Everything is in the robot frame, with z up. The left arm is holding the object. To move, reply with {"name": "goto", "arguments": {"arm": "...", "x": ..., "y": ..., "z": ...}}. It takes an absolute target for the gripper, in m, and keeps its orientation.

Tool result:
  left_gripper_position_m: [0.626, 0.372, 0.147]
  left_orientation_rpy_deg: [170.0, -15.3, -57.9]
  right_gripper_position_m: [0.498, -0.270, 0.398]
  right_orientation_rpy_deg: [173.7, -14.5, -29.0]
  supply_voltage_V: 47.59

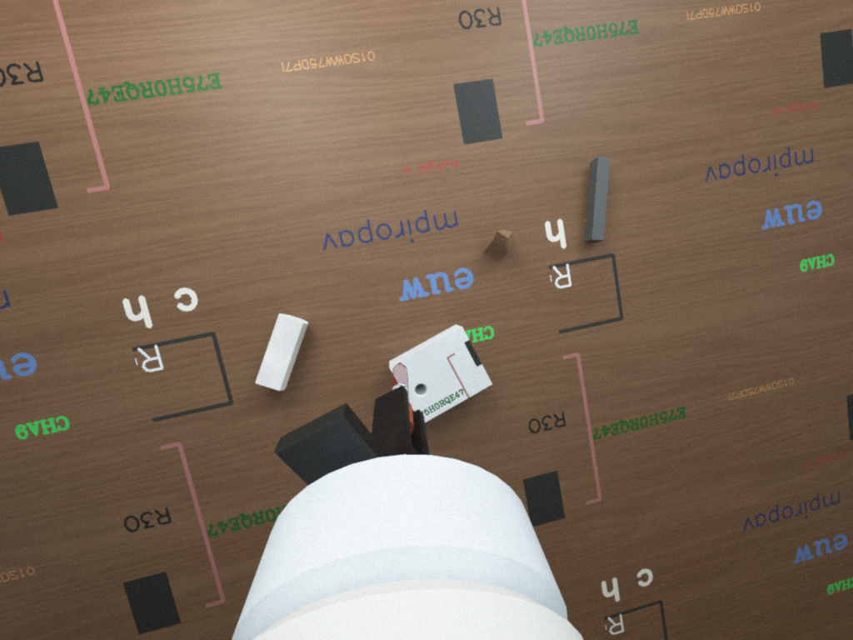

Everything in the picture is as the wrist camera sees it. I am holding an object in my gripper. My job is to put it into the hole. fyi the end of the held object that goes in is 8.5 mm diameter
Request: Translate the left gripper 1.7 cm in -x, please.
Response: {"name": "goto", "arguments": {"arm": "left", "x": 0.609, "y": 0.372, "z": 0.147}}
